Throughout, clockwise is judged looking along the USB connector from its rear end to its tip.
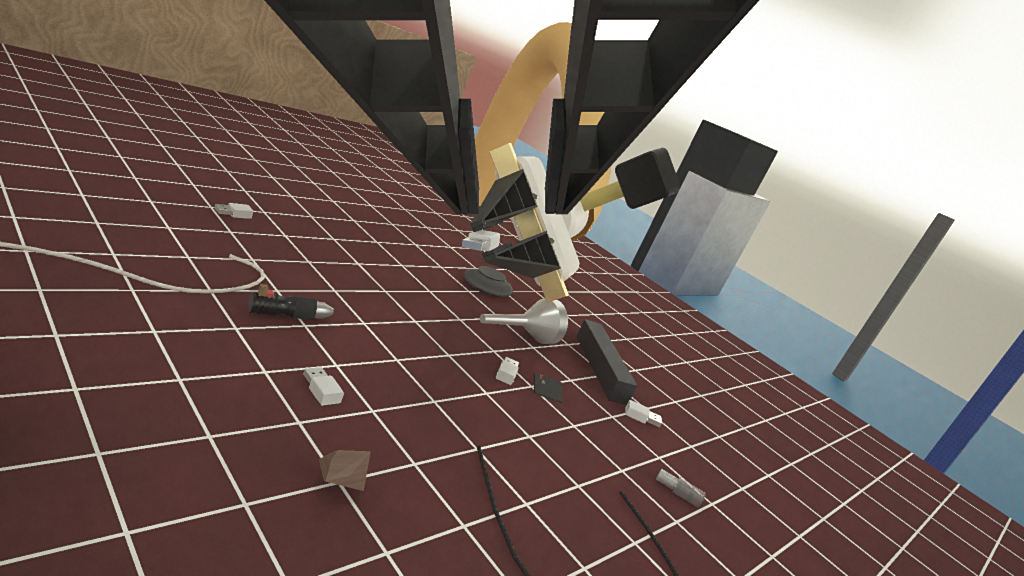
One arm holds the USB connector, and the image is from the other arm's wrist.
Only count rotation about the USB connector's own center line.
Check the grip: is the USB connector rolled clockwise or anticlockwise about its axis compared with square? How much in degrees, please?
30° anticlockwise

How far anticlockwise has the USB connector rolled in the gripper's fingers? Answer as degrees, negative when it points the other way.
30
